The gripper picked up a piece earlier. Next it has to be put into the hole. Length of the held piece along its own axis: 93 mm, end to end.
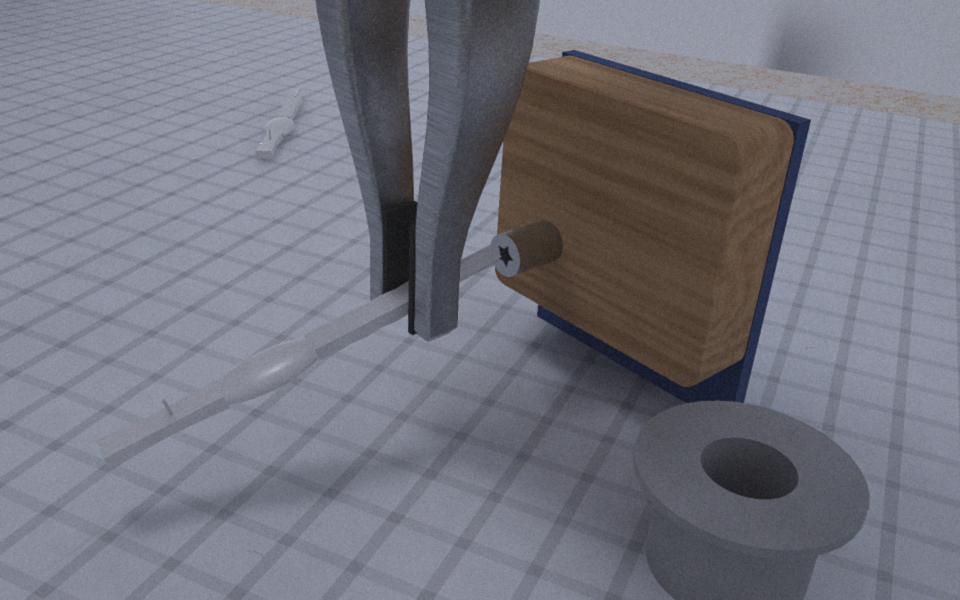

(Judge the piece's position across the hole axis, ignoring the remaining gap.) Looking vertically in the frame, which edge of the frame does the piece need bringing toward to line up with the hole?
The bottom edge
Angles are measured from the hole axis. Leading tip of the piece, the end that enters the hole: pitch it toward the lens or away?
Away
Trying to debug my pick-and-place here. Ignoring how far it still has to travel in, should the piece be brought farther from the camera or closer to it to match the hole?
Farther
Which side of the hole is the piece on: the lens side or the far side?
the lens side
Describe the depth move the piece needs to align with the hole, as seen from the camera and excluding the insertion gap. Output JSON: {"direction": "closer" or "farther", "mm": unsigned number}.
{"direction": "farther", "mm": 6}
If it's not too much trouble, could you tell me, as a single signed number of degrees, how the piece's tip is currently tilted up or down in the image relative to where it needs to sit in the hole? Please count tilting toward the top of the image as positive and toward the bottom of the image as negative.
+8°
